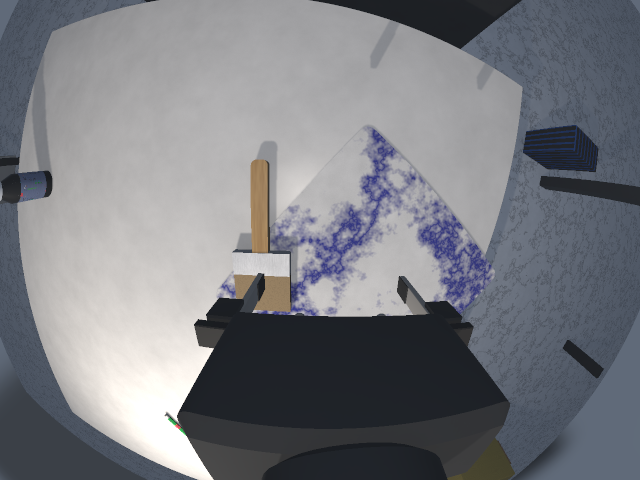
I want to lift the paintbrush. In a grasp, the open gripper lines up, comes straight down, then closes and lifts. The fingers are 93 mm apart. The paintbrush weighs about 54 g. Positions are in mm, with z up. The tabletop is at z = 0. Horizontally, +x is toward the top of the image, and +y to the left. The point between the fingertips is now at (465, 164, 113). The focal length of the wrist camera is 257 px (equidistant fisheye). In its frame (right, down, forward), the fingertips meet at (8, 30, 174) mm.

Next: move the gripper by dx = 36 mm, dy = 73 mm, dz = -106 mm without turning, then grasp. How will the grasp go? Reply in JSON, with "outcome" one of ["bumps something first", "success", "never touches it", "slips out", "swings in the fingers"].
{"outcome": "success"}

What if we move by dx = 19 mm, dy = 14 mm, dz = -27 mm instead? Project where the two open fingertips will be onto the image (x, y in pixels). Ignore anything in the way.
(252, 244) and (372, 248)

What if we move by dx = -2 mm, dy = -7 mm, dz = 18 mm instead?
(270, 295) and (414, 297)
